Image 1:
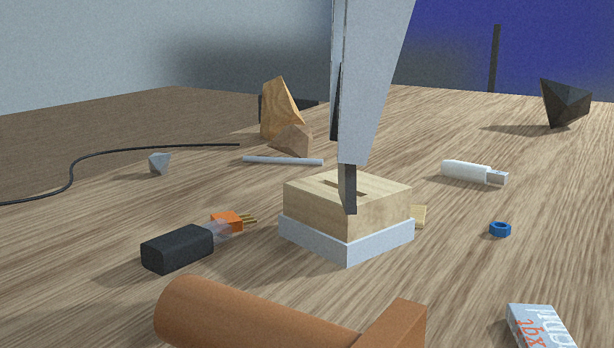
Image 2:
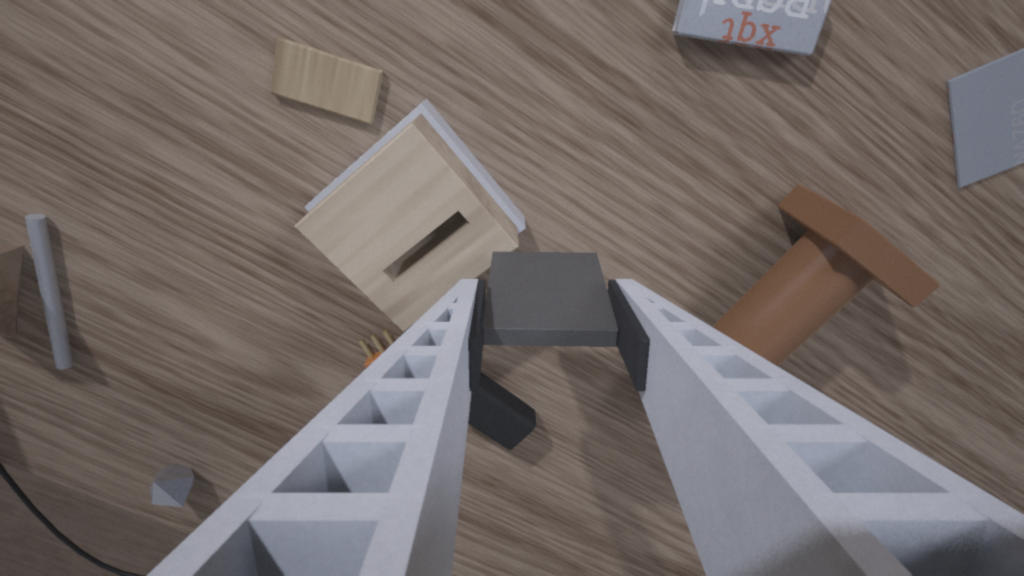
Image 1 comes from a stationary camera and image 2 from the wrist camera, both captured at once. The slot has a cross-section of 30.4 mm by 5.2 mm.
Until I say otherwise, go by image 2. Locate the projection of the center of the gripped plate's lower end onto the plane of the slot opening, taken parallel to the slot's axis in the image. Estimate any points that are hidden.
(543, 252)
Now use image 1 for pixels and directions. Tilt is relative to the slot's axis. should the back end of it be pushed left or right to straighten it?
right
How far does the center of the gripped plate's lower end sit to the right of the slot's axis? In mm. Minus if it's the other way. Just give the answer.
3
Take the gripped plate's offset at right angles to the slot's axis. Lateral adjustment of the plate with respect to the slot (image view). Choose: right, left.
Left
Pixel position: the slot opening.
(341, 187)
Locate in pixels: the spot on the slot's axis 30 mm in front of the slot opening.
(343, 129)
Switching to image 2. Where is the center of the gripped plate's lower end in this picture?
(544, 259)
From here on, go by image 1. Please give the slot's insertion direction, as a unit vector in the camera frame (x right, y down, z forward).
[-0.01, 0.96, 0.29]
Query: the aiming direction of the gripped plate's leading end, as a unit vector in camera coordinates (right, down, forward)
[0.03, 0.96, 0.26]
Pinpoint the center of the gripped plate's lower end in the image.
(346, 203)
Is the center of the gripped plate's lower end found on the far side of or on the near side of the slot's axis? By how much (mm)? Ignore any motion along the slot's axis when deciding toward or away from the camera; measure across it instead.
Near side, 35 mm
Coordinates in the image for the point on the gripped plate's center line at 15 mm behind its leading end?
(346, 170)
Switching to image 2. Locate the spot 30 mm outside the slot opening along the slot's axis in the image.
(409, 294)
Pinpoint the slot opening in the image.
(425, 247)
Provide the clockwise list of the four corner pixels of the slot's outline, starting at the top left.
(382, 270), (458, 210), (470, 223), (394, 282)
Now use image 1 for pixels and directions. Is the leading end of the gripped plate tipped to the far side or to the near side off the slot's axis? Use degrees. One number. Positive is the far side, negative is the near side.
-1.8
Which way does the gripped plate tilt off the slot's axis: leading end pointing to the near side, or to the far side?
Near side
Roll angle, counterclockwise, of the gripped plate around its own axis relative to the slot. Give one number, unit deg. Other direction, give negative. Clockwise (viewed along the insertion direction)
-38.7
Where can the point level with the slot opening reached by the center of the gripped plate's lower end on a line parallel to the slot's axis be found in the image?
(346, 213)
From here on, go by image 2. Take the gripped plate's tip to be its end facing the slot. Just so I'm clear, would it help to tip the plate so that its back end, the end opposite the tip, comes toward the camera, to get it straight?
Yes
